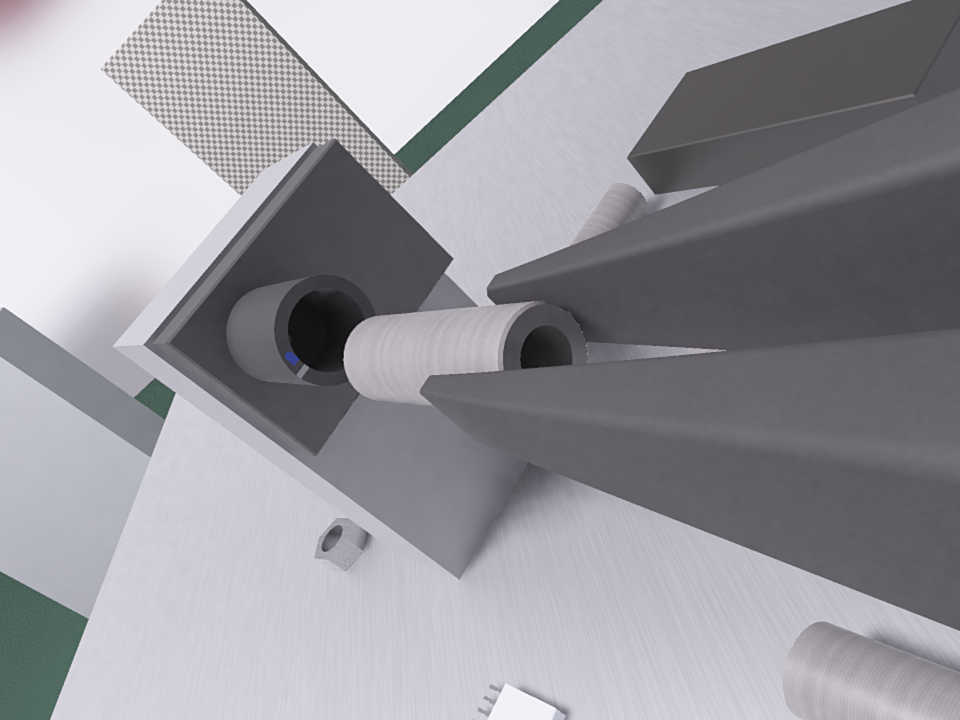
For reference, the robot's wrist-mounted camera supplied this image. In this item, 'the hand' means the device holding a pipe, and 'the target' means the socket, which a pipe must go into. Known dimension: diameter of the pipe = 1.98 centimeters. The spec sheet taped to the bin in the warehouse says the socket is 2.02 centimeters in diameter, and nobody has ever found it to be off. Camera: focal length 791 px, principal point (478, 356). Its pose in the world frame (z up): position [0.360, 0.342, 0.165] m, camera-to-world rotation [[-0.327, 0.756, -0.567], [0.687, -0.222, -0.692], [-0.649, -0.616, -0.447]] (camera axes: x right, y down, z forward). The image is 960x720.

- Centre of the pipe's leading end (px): (382, 358)
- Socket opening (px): (328, 330)
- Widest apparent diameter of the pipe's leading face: 85 px
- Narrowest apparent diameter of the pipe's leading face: 76 px
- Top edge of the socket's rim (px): (326, 288)
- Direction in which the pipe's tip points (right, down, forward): [-0.57, 0.00, 0.82]
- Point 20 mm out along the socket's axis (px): (365, 327)
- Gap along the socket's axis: 12.5 mm
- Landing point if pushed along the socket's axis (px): (359, 358)
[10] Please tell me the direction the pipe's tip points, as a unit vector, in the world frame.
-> [-0.28, -0.96, 0.00]
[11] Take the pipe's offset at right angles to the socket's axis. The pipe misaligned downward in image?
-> Yes
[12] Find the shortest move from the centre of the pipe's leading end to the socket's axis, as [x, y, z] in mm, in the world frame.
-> [-0.2, 0.1, 10.5]
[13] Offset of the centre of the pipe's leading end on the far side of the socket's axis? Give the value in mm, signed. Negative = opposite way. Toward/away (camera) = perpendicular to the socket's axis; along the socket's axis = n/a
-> 7.9
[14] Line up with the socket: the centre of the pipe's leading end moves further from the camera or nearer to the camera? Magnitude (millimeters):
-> 7.9 mm nearer
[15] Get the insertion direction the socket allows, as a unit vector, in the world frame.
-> [-0.28, -0.96, 0.00]
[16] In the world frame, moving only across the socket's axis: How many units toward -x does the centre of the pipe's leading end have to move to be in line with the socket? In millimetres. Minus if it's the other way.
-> 0.2
